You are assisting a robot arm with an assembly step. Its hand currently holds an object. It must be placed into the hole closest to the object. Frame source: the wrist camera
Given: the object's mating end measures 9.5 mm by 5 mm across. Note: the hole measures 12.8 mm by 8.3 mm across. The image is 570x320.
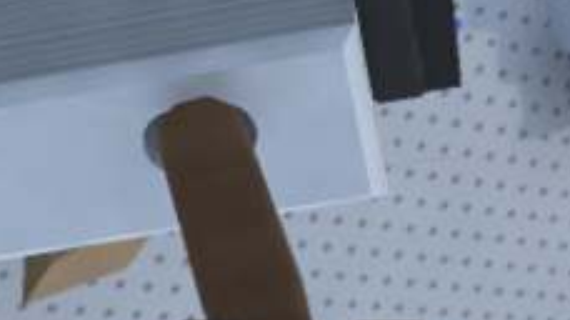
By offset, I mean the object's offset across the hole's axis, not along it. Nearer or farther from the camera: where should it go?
farther
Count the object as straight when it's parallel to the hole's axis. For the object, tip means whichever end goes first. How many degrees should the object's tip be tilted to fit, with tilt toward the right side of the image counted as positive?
10°
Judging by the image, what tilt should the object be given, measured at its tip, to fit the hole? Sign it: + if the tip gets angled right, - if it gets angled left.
10°
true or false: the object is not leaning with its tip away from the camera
false
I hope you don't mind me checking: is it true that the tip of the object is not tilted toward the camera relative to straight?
Yes
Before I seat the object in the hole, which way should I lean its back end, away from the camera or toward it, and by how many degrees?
Away from the camera, by 6 degrees.
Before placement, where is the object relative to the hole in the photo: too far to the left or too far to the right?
It's too far to the left.
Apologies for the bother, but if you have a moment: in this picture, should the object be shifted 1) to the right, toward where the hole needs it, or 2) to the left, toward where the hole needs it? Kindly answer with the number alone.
1
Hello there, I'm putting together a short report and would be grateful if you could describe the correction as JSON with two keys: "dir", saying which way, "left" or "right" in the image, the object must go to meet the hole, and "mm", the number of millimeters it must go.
{"dir": "right", "mm": 0.9}
